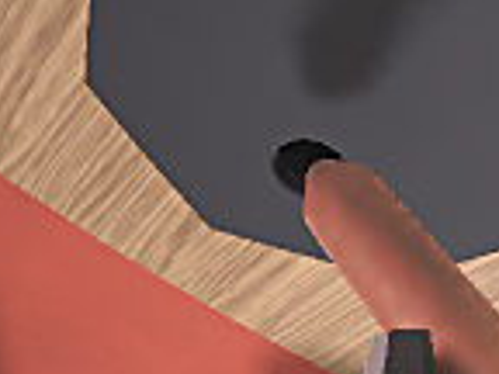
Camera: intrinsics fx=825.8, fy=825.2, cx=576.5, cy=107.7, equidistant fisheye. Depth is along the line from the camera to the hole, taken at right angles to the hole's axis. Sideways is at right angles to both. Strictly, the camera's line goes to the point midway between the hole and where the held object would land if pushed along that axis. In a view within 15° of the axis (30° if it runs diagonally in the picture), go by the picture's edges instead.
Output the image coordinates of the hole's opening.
(309, 170)
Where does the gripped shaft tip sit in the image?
(322, 173)
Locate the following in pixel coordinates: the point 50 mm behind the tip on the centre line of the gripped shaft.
(448, 333)
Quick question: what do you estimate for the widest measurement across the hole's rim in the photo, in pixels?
76 px
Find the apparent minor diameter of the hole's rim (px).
54 px
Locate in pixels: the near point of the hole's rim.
(316, 142)
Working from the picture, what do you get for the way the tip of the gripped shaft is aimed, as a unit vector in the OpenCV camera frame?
[-0.62, -0.47, 0.63]
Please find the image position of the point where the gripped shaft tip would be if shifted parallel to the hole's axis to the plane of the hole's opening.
(332, 129)
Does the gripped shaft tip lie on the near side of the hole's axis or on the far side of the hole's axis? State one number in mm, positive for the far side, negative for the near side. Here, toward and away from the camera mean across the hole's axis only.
-13.6
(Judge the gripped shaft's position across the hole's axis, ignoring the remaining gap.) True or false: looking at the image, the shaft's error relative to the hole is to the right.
True
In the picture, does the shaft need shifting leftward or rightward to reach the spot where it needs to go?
It needs shifting leftward.
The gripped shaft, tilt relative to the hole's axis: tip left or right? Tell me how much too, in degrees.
left, 31°
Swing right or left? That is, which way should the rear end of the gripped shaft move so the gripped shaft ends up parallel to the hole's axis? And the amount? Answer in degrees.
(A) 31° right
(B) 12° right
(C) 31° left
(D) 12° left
C
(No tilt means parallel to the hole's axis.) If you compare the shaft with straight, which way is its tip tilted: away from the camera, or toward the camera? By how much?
Away from the camera, 16 degrees
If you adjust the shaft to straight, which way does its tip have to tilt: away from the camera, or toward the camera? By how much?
Toward the camera, 16 degrees
